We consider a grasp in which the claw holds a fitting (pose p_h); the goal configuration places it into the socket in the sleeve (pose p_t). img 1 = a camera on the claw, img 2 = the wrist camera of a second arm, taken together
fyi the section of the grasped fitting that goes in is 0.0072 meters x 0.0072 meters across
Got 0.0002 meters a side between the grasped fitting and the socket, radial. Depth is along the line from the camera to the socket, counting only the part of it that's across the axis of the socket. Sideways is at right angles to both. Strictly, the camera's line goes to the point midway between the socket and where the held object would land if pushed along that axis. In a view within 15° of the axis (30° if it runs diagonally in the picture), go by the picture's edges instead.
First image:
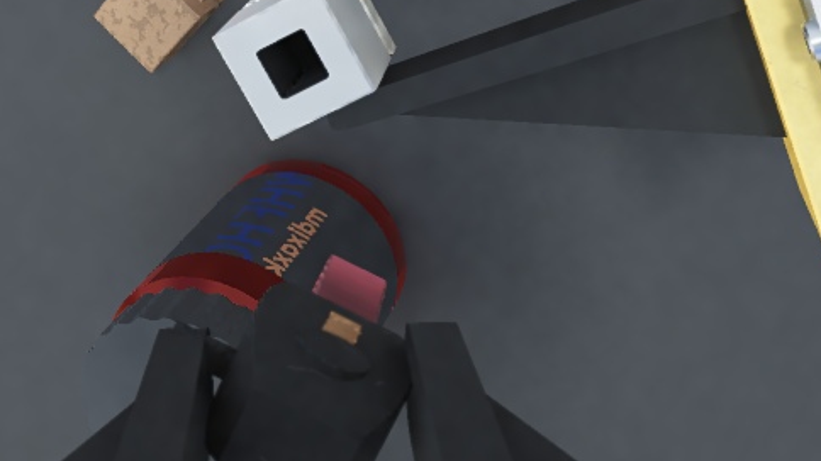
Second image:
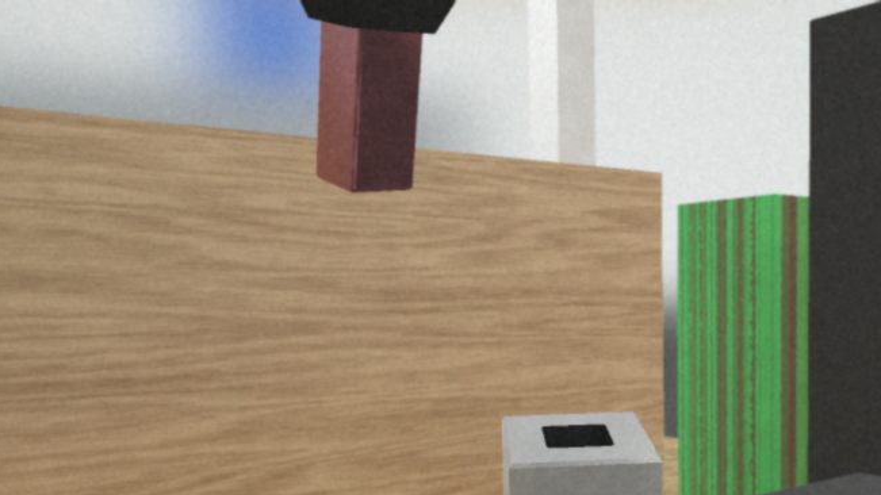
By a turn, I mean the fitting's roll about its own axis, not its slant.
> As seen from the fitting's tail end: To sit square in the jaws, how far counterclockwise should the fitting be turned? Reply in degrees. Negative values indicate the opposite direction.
26.2

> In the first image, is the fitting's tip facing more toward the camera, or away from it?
away
